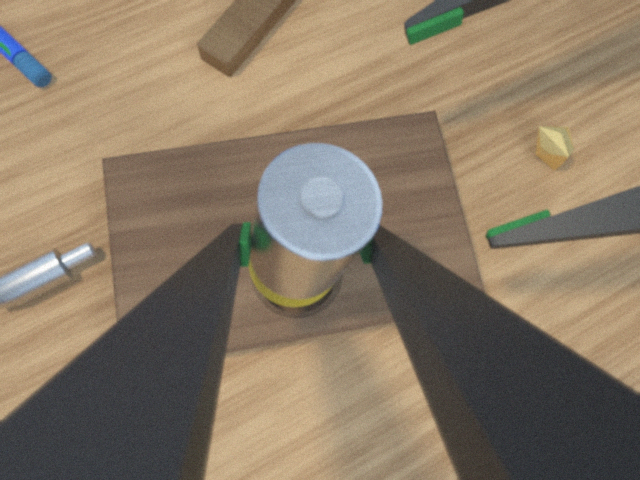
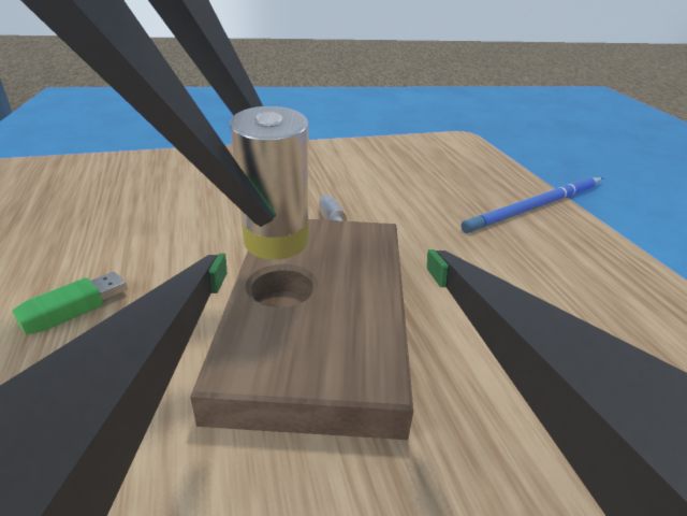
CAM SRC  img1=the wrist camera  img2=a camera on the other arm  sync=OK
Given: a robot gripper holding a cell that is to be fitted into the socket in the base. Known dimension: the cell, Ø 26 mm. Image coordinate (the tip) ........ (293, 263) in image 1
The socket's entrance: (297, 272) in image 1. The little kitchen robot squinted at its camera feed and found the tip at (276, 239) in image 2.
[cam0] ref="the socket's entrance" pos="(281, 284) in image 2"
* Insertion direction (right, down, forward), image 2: [-0.04, 0.82, 0.57]
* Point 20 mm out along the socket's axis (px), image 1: (298, 257)
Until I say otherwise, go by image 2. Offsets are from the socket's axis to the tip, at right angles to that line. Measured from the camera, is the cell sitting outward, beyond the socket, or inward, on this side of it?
Outward
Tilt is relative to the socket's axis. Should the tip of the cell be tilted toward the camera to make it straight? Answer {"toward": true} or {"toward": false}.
{"toward": true}
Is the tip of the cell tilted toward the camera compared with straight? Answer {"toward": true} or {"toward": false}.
{"toward": false}
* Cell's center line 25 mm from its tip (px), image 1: (304, 236)
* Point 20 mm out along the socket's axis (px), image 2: (280, 244)
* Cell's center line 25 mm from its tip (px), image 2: (273, 185)
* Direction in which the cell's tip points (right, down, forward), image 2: [-0.04, 0.75, 0.66]
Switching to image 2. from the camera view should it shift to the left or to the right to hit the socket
to the right
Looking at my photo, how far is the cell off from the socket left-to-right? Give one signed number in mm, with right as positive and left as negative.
-1.4 mm
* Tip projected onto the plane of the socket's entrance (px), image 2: (278, 281)
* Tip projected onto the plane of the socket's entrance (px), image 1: (292, 278)
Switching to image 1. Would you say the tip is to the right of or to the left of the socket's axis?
Left
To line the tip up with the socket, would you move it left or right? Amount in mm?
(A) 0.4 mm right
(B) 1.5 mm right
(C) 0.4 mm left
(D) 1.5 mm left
B
